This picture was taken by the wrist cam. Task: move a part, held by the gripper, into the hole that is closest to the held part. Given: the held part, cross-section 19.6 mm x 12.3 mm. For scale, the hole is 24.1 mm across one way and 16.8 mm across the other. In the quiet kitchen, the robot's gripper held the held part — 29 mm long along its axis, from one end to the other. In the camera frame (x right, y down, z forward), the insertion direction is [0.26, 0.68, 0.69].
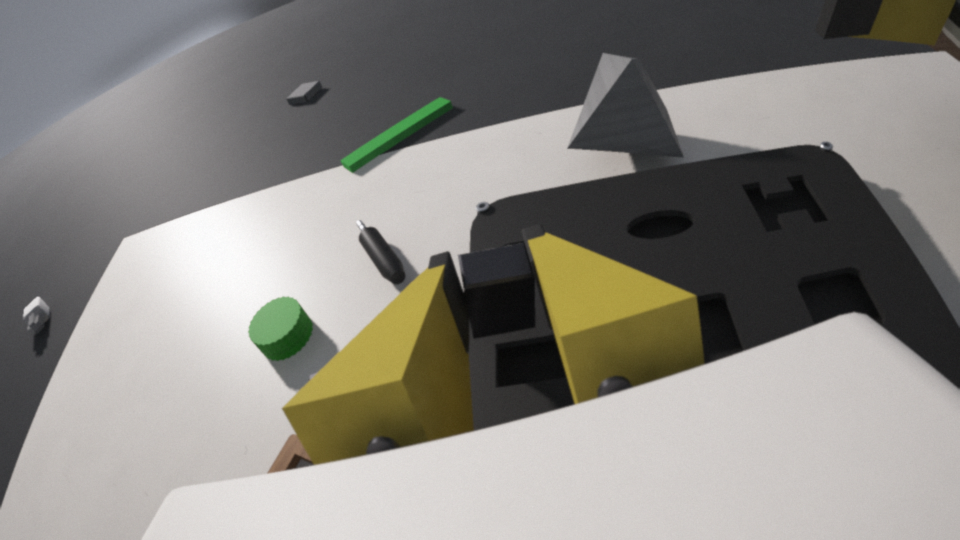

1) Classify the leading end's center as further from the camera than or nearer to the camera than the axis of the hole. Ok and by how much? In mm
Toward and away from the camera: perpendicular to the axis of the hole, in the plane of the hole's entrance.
14.7 mm further
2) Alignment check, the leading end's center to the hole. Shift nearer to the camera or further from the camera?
nearer
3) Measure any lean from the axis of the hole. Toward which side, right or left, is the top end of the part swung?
right
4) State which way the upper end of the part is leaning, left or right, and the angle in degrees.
Right, 8 degrees
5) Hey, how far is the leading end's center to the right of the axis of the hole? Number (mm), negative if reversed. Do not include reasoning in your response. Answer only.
-5.2
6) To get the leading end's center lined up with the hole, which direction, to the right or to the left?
right
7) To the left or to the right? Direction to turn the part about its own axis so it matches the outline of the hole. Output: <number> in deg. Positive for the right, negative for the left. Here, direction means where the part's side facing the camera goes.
-8
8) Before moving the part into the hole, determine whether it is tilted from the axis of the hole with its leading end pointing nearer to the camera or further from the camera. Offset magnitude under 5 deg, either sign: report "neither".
further
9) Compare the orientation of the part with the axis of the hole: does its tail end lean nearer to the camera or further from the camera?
nearer
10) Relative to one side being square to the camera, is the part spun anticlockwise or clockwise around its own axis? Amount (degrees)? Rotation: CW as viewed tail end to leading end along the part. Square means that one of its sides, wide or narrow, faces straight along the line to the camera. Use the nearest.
5 deg anticlockwise
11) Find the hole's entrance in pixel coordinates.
(533, 359)
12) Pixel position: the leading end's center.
(501, 318)
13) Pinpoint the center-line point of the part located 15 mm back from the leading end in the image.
(498, 291)
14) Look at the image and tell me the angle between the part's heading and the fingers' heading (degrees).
58
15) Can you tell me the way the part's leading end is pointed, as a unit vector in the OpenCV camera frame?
[0.09, 0.60, 0.80]
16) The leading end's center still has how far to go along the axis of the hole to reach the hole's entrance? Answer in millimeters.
6.7 mm
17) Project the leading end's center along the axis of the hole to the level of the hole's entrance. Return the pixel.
(505, 330)
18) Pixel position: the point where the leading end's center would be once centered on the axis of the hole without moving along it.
(529, 347)
